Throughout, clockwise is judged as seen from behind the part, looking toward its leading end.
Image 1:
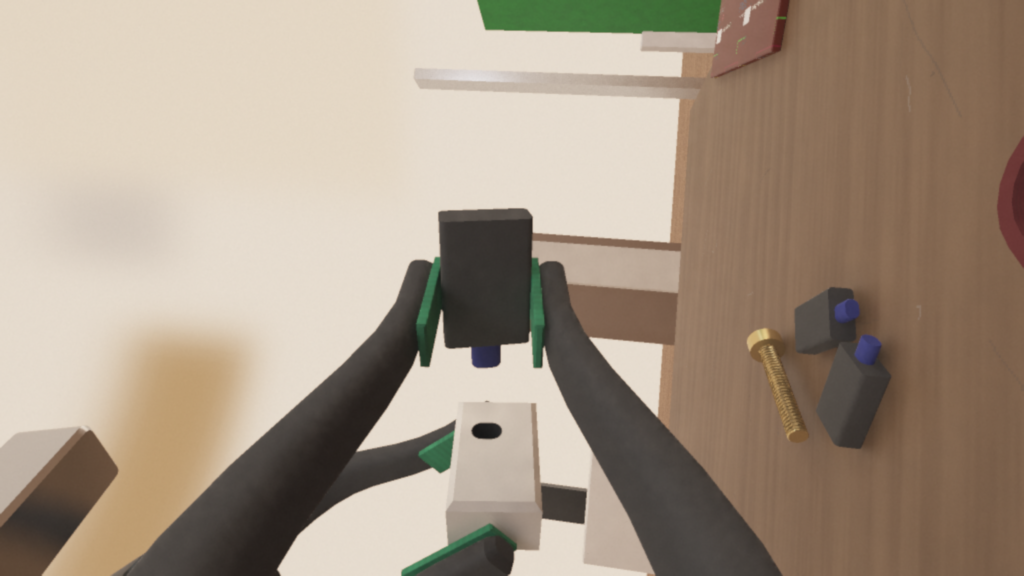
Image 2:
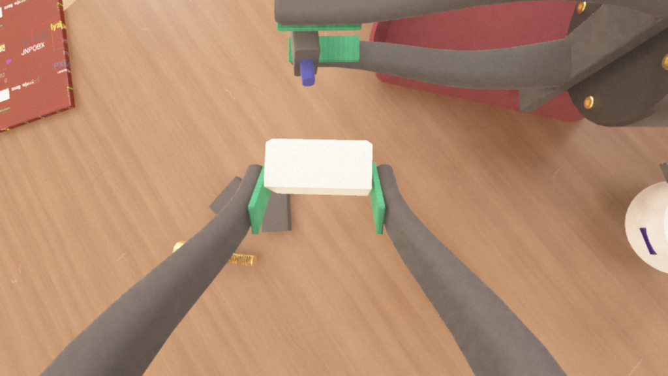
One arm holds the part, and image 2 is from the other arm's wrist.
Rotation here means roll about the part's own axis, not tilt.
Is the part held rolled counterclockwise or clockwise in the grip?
counterclockwise
